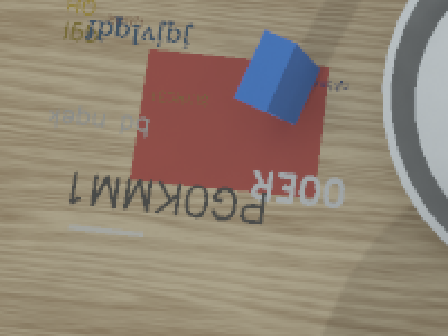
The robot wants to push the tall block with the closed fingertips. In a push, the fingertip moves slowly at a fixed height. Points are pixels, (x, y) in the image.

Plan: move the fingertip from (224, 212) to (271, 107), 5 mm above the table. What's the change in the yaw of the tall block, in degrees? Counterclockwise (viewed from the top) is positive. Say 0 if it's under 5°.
-18
